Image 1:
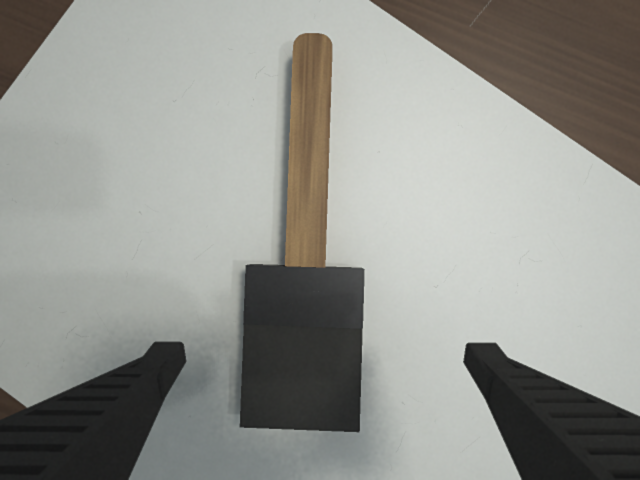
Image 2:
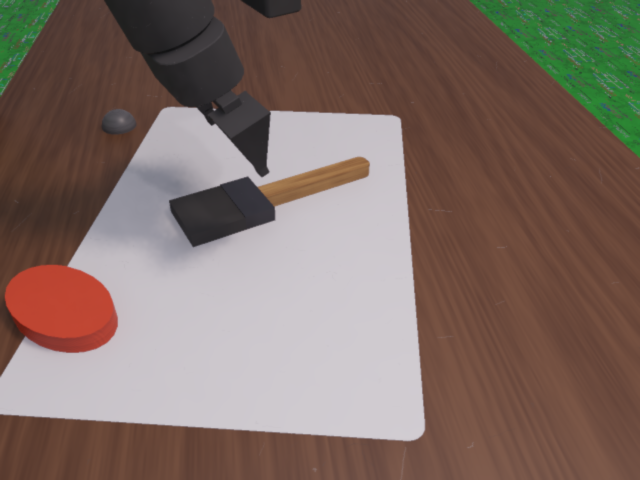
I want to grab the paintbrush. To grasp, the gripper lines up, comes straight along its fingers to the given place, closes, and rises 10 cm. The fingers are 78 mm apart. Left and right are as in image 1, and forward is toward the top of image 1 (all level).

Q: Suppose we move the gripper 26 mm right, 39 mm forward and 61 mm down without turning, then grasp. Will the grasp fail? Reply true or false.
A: true
